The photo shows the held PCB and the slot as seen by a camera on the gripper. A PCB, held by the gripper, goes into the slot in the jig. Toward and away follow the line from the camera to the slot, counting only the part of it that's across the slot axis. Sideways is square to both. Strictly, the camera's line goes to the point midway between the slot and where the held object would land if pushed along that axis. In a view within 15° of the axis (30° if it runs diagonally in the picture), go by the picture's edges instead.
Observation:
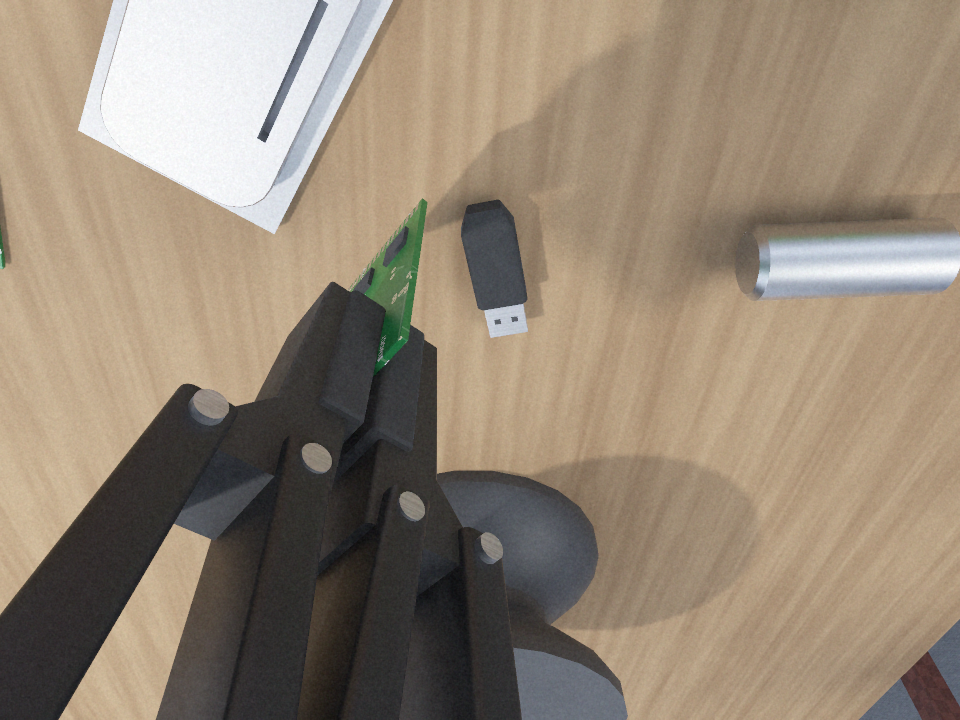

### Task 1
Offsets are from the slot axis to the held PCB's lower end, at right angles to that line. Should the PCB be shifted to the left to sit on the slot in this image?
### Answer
Yes

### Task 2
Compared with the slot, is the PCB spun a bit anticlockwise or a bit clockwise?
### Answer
clockwise

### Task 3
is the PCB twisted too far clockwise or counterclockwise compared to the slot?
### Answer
clockwise

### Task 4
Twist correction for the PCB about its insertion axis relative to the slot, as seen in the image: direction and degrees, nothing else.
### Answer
counterclockwise 6°

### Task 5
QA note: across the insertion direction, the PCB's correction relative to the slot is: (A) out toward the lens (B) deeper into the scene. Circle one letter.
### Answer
A
